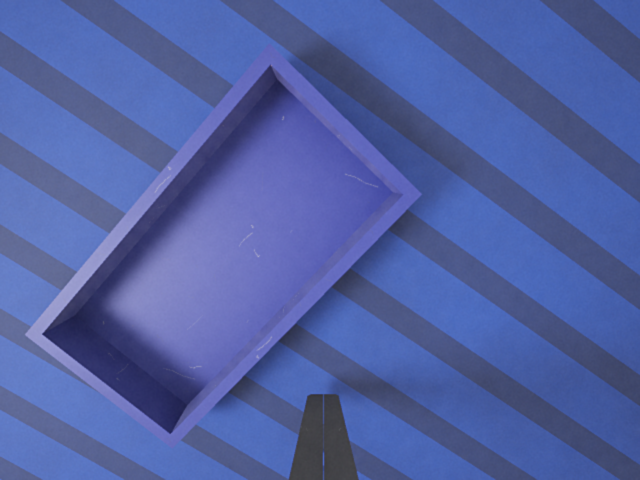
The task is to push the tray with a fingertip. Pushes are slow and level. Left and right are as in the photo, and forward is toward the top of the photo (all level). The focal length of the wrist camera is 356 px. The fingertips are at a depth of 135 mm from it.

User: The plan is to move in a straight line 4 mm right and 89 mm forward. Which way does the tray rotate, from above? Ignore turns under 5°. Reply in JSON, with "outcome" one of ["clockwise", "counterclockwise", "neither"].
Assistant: {"outcome": "counterclockwise"}
